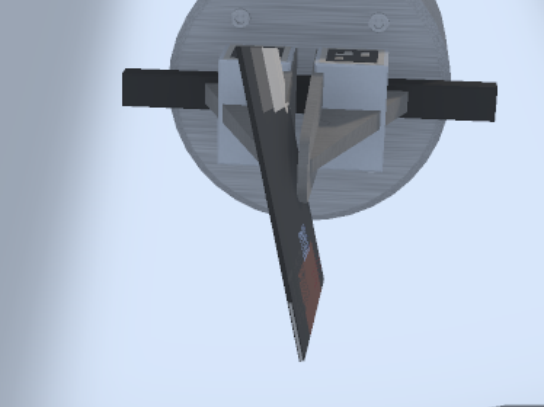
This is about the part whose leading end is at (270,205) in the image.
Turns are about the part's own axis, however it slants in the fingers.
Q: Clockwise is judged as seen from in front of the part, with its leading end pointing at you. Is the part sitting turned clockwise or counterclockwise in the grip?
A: counterclockwise
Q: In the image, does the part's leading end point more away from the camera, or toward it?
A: toward
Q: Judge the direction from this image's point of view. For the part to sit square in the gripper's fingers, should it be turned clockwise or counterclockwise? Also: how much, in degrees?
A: clockwise, 14°
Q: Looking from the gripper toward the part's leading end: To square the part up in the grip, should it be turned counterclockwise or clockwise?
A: counterclockwise
